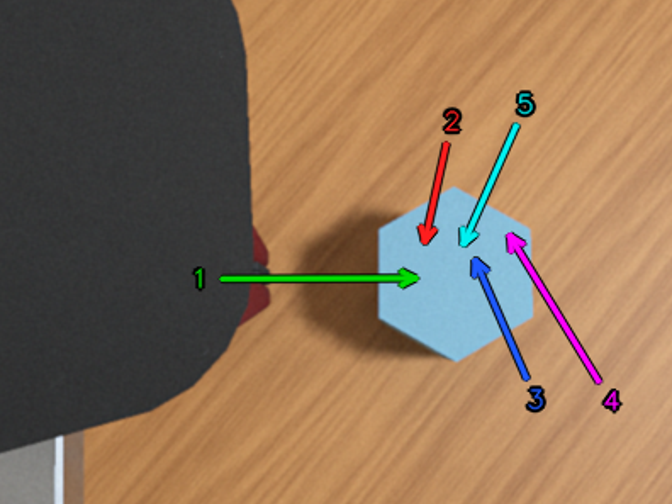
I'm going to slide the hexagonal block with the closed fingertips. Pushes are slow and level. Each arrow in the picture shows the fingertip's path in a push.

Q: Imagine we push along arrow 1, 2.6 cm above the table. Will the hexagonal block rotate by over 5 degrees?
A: No.
